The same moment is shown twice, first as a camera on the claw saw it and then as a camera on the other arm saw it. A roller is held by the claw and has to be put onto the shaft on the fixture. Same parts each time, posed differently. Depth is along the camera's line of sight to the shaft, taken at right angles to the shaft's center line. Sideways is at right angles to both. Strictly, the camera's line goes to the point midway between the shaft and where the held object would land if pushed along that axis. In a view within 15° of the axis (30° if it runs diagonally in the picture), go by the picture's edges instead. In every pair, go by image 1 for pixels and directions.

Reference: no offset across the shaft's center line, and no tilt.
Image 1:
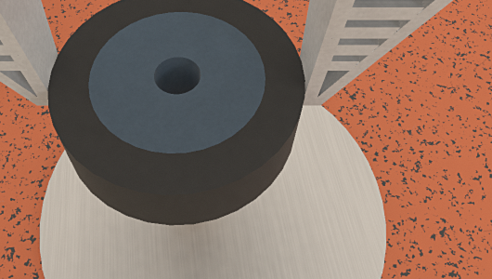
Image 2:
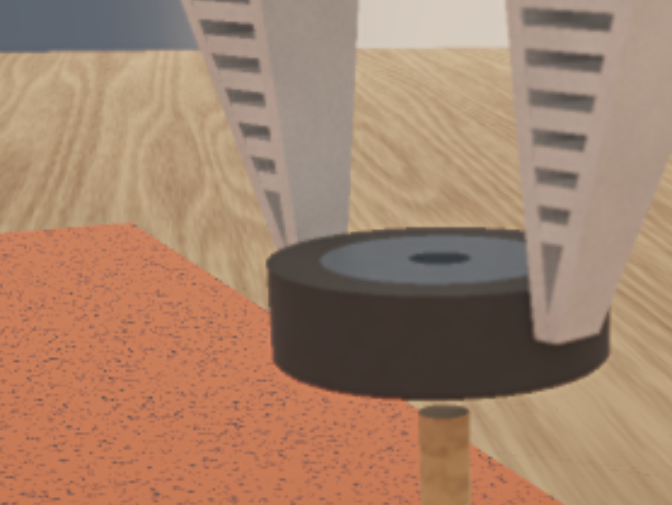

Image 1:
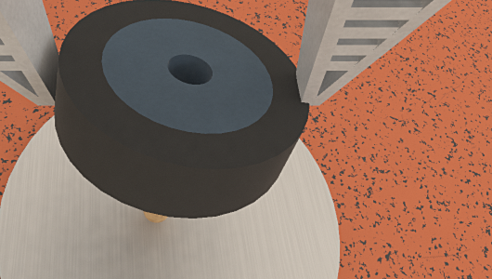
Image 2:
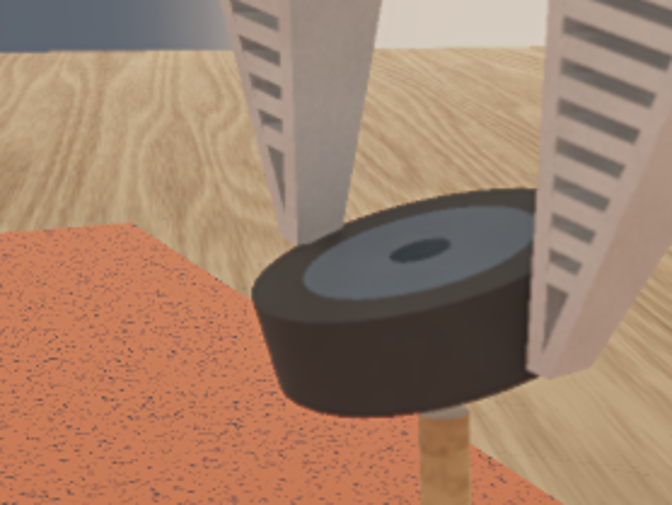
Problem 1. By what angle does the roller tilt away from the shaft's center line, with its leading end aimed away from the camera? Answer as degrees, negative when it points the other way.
-14

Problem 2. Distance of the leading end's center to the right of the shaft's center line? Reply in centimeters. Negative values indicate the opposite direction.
-0.18

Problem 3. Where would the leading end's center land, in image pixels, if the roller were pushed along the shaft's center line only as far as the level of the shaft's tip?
(168, 144)

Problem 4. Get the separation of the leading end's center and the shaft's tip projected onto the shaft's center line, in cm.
1.06

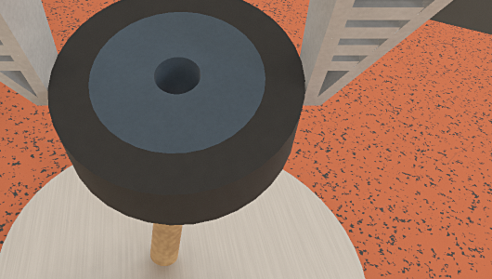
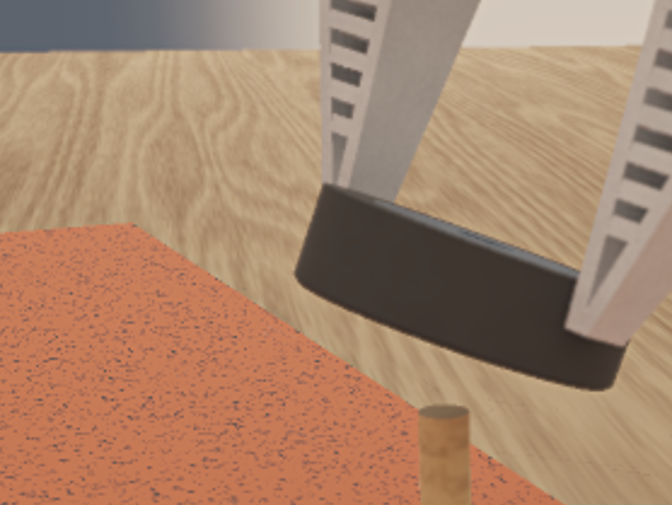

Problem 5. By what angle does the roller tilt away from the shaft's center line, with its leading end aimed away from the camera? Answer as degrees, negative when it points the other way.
21

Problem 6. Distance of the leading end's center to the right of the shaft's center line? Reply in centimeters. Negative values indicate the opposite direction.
0.00

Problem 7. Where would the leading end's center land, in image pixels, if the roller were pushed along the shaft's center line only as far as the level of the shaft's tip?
(176, 154)

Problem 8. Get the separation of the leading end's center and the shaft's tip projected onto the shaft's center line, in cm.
1.11

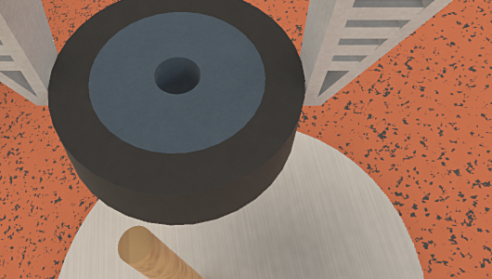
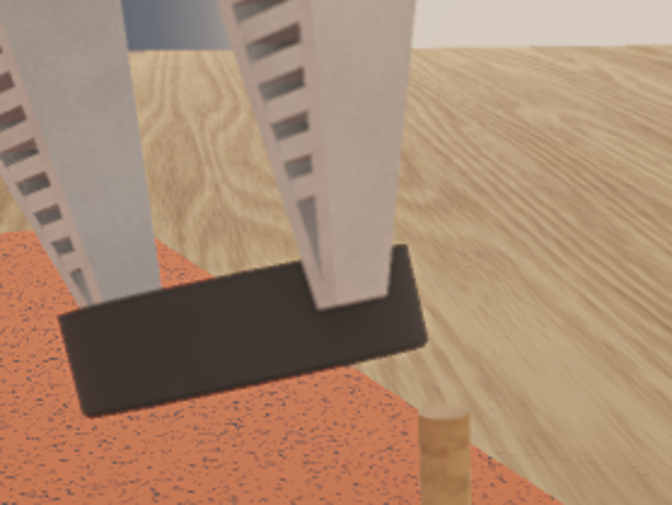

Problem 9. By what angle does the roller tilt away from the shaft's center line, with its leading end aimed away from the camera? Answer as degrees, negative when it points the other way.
12

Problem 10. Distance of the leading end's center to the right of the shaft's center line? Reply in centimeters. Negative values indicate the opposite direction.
2.42

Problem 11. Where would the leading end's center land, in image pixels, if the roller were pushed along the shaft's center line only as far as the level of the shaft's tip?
(192, 132)

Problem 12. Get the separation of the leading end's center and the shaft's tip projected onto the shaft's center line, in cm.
0.71
